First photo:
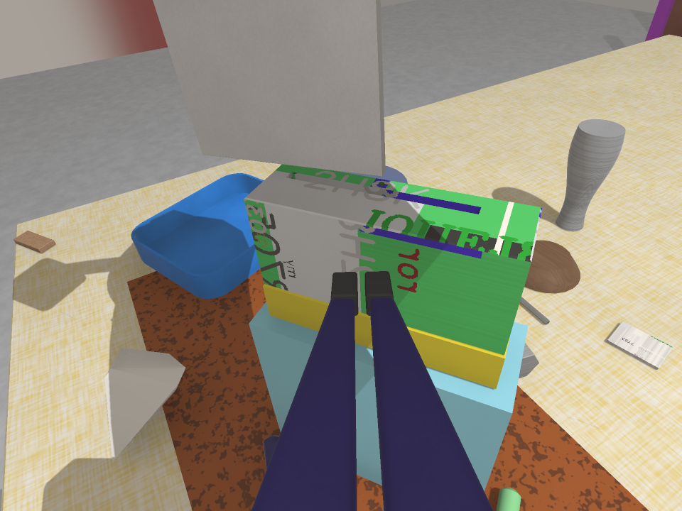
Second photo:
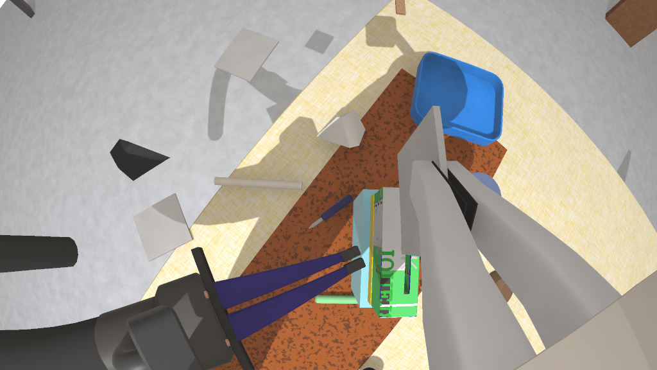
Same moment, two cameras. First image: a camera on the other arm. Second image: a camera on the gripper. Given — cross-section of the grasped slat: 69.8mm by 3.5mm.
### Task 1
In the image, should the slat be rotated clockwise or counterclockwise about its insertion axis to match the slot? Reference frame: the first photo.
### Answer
clockwise
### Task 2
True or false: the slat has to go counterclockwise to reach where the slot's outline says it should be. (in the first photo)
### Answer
False.
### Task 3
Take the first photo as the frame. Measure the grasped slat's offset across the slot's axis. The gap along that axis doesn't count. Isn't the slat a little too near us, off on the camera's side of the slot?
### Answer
No
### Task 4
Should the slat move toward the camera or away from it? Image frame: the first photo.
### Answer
toward
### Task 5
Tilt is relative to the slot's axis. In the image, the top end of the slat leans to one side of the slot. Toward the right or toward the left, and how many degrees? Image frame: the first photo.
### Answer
Toward the left, 1.9°
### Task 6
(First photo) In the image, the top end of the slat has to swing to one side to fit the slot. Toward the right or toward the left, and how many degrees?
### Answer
Toward the right, 1.9°
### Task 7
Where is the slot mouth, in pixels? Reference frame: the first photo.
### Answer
(376, 191)
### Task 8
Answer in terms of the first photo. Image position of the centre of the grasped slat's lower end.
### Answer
(287, 162)
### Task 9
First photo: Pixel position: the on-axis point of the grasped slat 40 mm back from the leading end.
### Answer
(263, 37)
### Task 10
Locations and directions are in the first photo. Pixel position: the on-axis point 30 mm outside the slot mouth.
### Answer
(375, 106)
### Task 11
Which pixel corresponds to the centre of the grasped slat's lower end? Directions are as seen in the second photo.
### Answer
(402, 203)
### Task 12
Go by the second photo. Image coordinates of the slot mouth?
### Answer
(408, 246)
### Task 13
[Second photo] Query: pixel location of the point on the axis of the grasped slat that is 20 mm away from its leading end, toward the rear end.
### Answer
(409, 199)
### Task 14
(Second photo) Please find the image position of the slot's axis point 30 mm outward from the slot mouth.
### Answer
(421, 247)
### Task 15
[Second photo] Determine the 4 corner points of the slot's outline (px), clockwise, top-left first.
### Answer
(406, 197), (411, 197), (409, 293), (403, 294)
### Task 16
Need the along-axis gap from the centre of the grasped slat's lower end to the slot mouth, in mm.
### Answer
10 mm
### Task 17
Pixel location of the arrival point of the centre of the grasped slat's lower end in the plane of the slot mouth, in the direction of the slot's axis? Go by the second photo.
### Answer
(399, 204)
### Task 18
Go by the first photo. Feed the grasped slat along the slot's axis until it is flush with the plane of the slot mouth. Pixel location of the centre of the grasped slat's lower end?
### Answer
(291, 187)
